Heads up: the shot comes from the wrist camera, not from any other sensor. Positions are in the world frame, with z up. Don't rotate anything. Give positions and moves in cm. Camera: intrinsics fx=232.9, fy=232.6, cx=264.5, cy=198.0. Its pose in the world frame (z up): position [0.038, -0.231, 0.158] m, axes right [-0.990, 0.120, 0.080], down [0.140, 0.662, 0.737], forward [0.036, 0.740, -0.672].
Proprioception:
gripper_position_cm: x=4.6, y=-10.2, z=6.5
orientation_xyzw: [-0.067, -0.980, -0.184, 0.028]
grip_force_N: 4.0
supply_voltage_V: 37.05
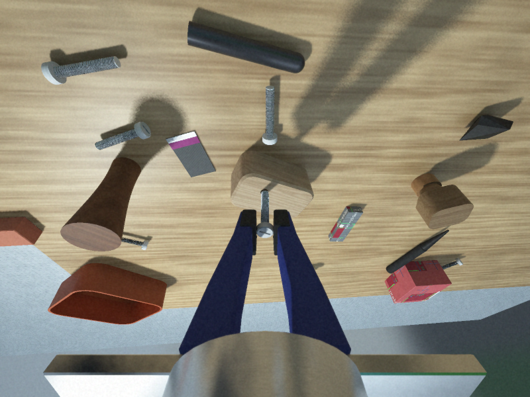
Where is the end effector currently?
x=4.6, y=-10.2, z=6.5
